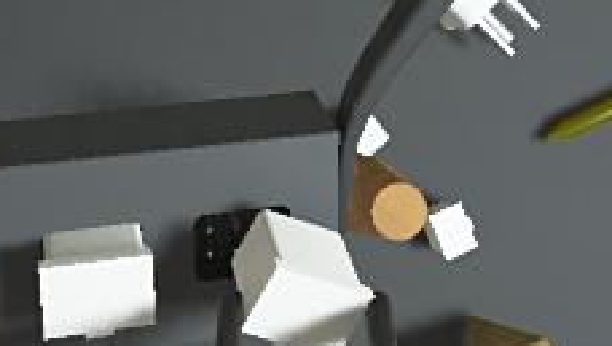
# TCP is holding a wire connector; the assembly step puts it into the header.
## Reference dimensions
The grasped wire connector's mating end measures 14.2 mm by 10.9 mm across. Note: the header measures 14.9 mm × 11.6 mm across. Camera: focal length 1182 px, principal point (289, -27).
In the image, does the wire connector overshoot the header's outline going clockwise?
Yes.
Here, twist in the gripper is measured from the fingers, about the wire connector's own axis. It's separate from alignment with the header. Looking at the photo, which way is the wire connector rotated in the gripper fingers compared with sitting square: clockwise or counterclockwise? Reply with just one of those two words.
clockwise
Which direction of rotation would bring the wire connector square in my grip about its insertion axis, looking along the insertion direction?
Counterclockwise
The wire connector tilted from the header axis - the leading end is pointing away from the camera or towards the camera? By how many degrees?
5 deg towards
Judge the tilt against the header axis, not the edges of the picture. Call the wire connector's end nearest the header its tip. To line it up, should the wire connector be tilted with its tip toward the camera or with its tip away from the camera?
Tilt it 5° with its tip away from the camera.
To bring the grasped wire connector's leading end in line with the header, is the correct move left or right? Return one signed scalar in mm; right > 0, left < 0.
-6
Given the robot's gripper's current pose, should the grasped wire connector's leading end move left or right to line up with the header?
left
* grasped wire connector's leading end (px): (285, 248)
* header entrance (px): (242, 243)
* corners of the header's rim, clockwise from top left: (193, 215), (290, 204), (290, 270), (195, 283)
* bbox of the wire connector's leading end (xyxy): [228, 206, 342, 288]
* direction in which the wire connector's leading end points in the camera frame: [-0.21, -0.39, 0.90]
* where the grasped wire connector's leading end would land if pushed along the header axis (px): (281, 238)
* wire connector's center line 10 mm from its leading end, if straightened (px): (301, 285)
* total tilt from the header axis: 5 deg
